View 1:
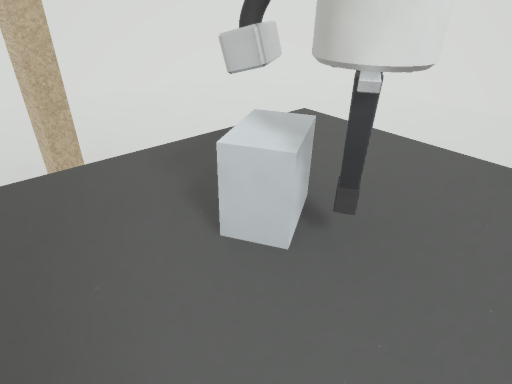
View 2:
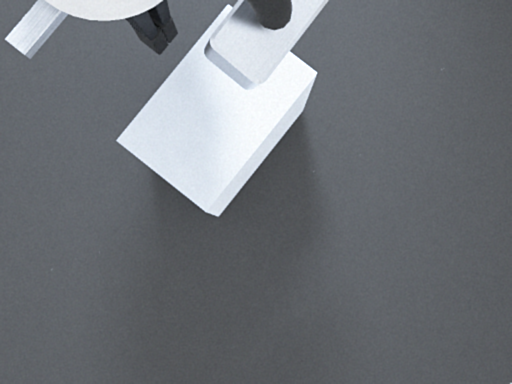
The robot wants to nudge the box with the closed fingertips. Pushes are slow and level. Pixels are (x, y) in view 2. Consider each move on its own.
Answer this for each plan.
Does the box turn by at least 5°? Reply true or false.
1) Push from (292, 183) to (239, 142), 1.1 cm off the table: false
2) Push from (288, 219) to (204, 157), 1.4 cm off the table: true
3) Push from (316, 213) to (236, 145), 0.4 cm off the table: false
